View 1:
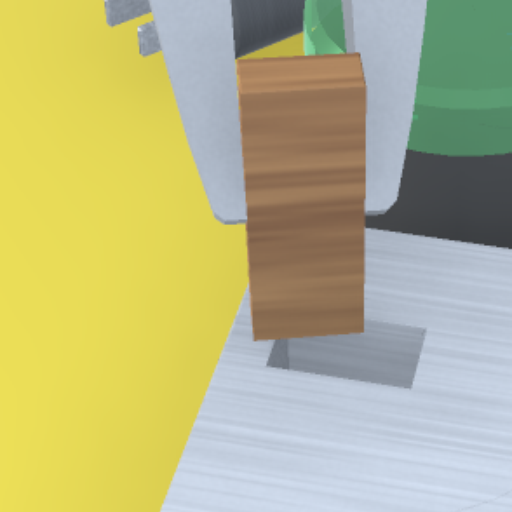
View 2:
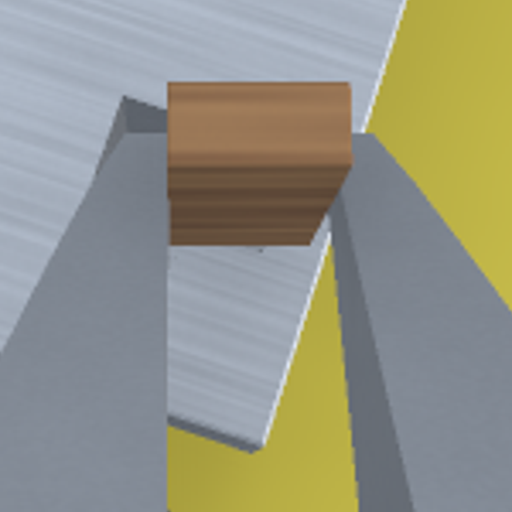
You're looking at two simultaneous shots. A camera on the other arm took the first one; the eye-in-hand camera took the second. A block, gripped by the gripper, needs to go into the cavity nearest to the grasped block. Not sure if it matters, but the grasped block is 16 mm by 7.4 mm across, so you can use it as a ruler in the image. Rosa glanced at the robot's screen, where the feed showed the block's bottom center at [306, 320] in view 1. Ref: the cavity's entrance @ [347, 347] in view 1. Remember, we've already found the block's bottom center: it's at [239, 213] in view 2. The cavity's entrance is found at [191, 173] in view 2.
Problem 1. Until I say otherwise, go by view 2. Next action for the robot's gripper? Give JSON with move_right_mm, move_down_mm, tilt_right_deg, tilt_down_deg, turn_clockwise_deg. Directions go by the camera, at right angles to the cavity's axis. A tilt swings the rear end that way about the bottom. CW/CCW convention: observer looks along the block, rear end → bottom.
{"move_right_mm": -5.5, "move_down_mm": -4.9, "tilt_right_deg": 0, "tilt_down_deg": 0, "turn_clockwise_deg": 19}
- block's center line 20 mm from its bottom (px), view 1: [304, 215]
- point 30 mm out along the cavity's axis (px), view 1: [347, 186]
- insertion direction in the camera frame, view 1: [-0.02, 0.70, 0.71]
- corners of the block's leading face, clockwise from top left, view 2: [169, 181], [308, 181], [309, 245], [169, 245]
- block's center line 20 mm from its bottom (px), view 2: [247, 178]
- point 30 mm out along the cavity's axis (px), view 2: [194, 110]
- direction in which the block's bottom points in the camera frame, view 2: [0.00, 0.22, 0.98]
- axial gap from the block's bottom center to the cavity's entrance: 1 mm
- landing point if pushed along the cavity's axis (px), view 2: [238, 215]
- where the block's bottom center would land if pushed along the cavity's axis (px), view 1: [306, 326]
